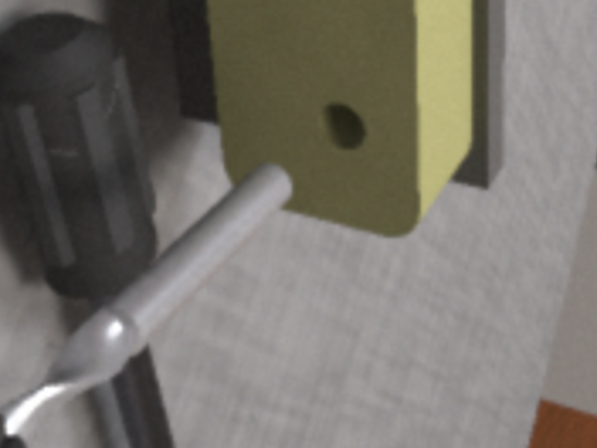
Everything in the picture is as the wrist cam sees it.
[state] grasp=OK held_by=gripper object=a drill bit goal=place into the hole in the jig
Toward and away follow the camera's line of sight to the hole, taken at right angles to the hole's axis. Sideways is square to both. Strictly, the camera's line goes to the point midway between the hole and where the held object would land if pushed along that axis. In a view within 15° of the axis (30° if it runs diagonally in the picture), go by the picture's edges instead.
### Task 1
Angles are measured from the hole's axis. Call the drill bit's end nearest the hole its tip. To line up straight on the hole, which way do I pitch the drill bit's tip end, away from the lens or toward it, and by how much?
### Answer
Toward the lens, 3°
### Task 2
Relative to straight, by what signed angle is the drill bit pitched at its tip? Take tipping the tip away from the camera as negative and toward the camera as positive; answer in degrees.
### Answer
-3°
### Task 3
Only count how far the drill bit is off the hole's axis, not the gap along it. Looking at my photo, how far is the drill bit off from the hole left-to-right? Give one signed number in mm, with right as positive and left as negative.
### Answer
-1.7 mm
